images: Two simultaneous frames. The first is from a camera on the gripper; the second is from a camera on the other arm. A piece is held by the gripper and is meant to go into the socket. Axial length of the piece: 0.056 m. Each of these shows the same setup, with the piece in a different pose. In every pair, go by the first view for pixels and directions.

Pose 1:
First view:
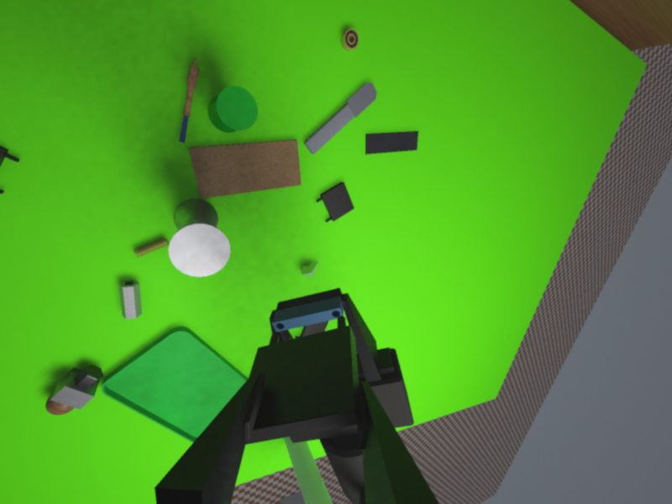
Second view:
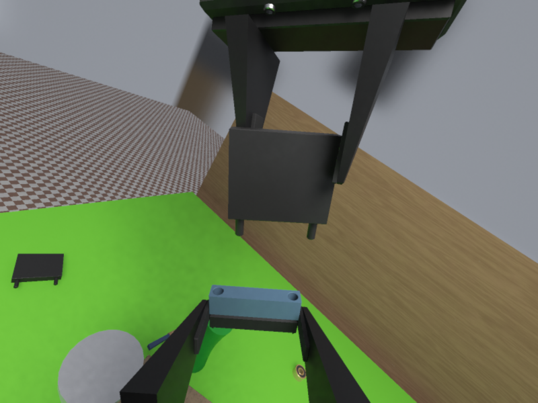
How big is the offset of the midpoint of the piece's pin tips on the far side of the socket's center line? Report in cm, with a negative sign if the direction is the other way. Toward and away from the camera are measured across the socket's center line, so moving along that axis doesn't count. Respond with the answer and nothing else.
-1.87

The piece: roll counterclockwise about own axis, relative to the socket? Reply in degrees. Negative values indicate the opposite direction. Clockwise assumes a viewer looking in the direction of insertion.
2.4

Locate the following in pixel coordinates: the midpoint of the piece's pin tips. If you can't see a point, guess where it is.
(307, 326)

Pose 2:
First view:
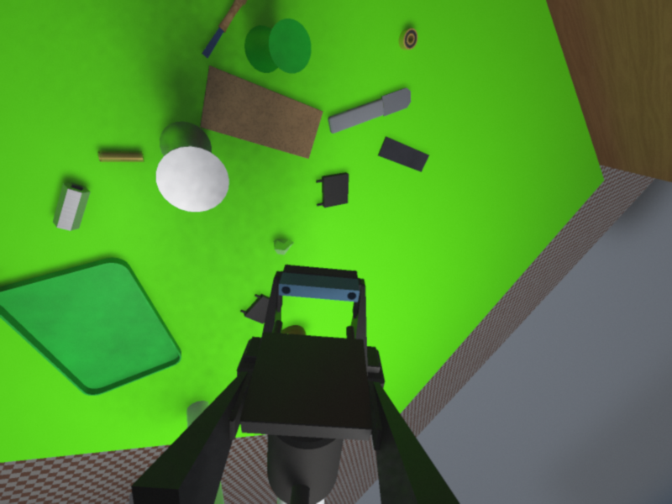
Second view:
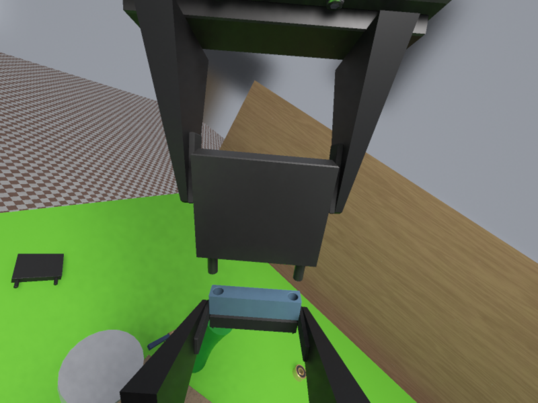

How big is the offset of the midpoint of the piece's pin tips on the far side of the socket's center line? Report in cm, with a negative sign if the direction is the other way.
0.79

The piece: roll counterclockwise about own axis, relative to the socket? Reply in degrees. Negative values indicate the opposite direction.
0.0

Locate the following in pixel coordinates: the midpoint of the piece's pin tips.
(314, 325)

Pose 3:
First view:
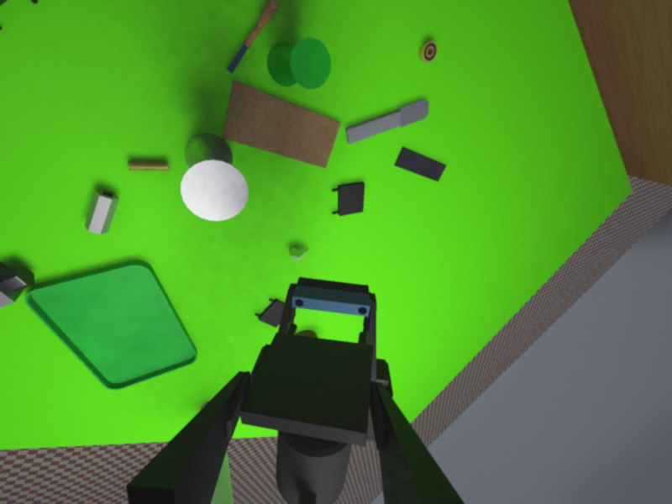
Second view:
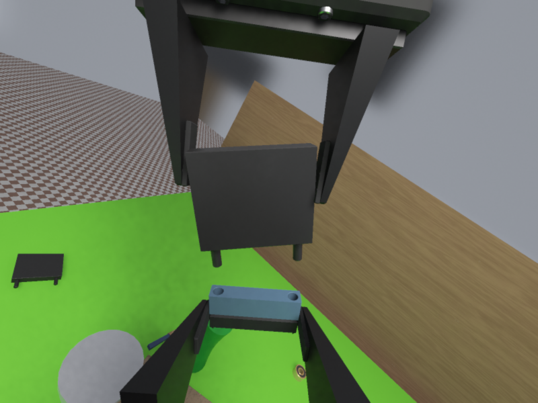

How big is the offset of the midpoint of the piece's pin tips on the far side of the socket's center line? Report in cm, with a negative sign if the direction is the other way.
0.00

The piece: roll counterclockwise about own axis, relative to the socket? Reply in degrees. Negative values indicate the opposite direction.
6.1

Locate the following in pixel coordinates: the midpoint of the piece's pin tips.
(327, 329)

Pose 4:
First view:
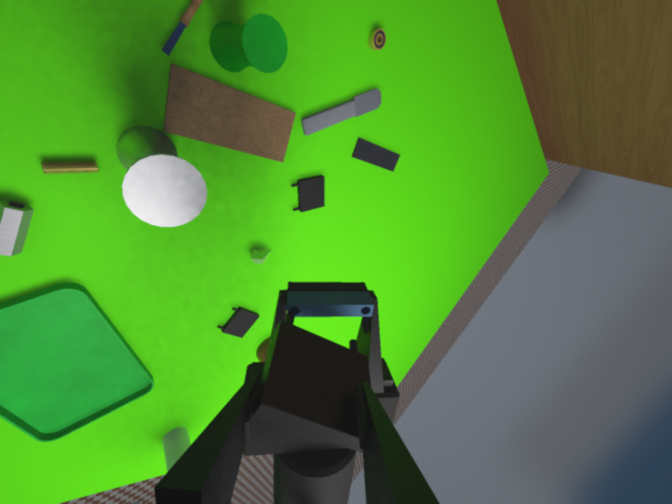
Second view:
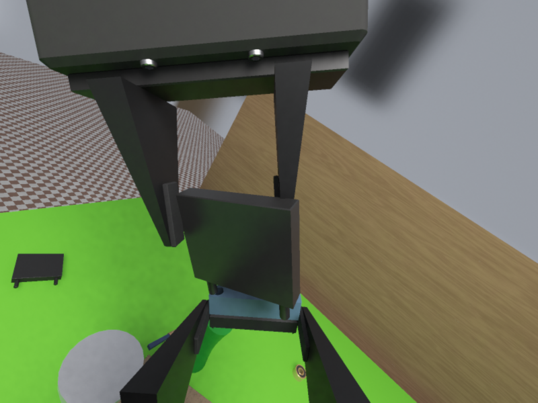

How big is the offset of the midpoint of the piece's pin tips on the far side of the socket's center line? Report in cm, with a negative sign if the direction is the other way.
0.87

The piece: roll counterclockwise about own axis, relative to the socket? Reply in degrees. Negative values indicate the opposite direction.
-24.4

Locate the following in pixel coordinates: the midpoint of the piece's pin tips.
(322, 328)

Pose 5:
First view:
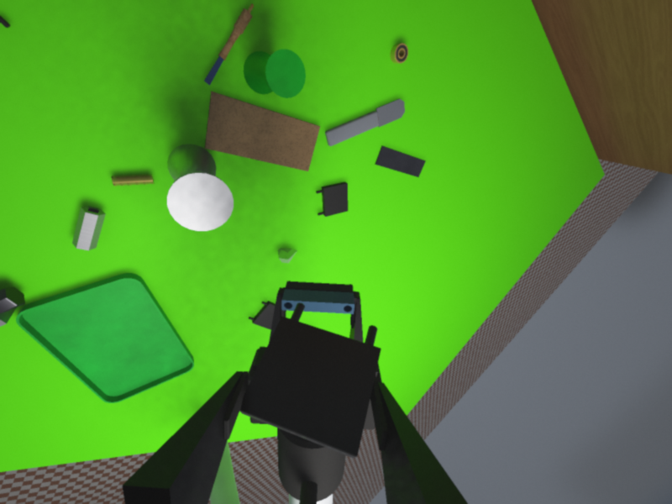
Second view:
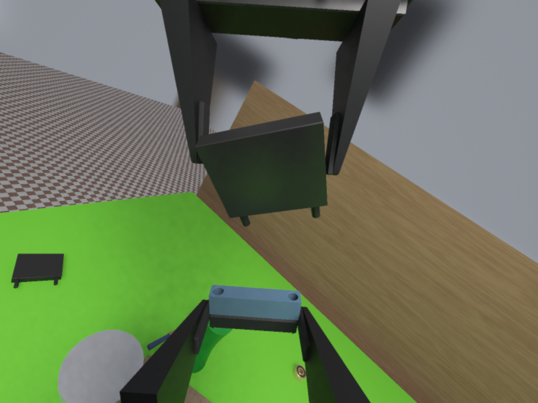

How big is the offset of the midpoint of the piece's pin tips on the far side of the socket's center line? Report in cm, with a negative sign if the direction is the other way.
-2.25

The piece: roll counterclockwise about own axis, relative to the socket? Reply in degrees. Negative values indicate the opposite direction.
-2.4

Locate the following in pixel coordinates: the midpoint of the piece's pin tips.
(336, 315)

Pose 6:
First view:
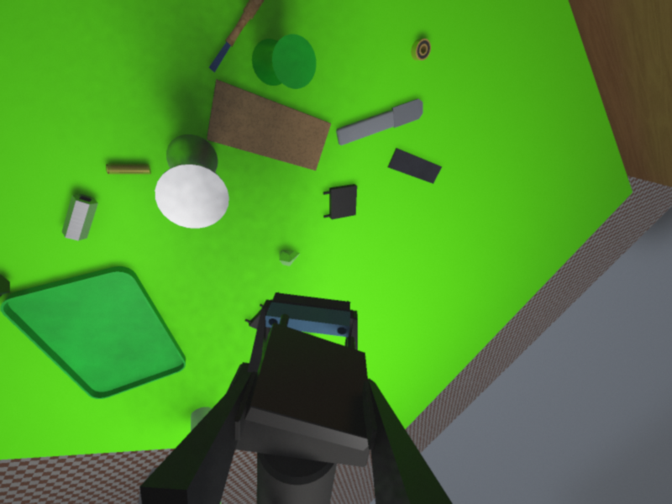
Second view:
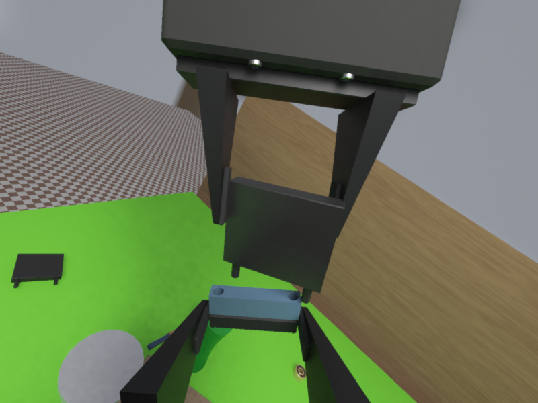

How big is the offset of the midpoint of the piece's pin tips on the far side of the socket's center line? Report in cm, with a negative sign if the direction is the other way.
-0.28

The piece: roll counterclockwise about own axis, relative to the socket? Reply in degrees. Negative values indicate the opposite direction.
-18.0

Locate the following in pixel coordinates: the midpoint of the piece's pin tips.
(318, 327)
